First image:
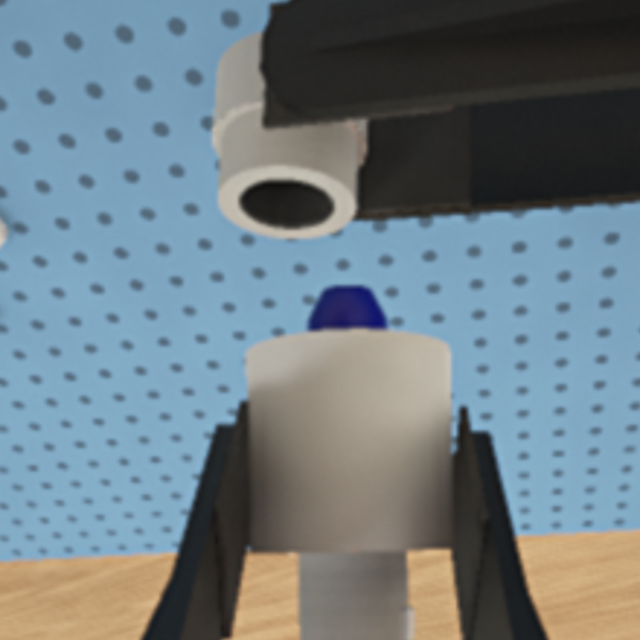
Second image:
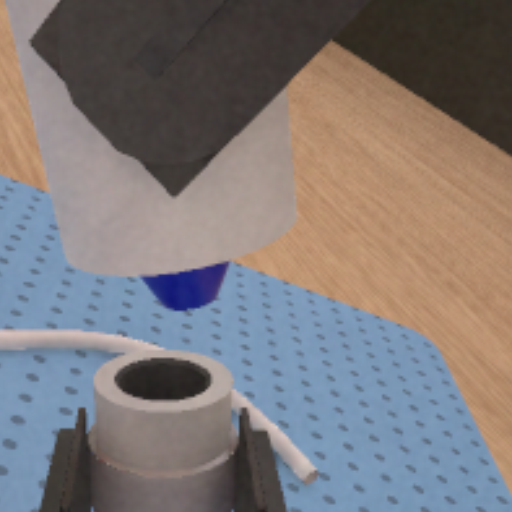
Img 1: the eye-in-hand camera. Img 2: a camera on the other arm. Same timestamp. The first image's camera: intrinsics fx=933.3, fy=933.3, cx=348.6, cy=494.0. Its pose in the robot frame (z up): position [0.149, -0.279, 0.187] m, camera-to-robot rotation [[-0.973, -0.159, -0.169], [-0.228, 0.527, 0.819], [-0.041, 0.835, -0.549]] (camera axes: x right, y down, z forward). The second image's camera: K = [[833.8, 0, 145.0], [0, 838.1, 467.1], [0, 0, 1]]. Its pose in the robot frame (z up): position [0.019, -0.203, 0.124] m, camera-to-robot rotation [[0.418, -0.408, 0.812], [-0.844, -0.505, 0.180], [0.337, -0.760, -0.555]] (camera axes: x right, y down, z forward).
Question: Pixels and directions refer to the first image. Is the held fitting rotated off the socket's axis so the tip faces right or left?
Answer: Left
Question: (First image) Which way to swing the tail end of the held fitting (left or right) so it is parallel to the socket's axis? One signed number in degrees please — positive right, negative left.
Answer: -3
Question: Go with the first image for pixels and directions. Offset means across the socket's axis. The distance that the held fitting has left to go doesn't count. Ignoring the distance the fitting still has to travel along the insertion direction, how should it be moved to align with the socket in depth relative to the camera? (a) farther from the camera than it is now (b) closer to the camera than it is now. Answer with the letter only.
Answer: a
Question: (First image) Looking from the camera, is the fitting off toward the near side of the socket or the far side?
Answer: Near side
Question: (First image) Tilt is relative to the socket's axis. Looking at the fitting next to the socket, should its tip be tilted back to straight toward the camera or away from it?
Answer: Its tip should be tilted back away from the camera.
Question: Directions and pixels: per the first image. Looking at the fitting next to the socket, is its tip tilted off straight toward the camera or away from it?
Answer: Its tip is tilted off toward the camera.
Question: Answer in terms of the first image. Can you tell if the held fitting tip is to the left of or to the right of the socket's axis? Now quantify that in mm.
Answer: Right, 10.4 mm
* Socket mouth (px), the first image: (286, 205)
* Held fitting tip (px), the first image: (346, 291)
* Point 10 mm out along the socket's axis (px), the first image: (284, 259)
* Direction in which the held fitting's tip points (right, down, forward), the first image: [-0.02, -1.00, 0.06]
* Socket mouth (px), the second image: (163, 378)
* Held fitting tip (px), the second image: (189, 298)
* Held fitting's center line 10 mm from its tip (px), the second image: (179, 230)
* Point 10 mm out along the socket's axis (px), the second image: (163, 322)
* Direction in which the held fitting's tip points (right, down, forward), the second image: [0.18, 0.83, 0.53]
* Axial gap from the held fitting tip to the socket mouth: 18.4 mm
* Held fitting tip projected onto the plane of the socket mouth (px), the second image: (187, 412)
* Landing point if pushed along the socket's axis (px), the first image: (350, 187)
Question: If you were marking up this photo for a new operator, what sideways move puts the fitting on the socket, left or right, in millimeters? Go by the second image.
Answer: Left, 3.9 mm
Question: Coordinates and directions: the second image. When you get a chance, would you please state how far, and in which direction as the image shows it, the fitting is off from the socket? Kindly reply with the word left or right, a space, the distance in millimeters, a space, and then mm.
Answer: right 3.9 mm
